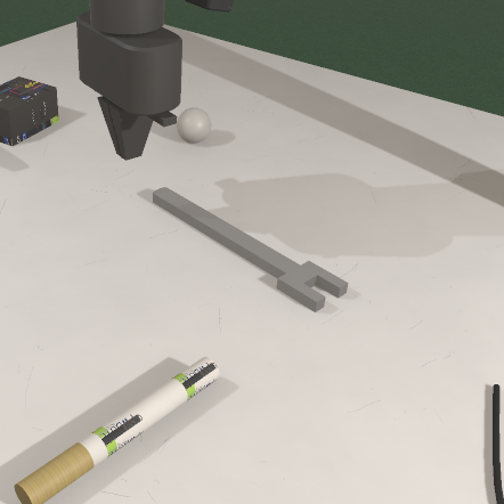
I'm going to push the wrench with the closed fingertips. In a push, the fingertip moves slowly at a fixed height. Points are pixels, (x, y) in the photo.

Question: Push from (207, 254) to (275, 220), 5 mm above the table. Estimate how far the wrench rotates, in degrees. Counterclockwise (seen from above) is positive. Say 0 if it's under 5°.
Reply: -27
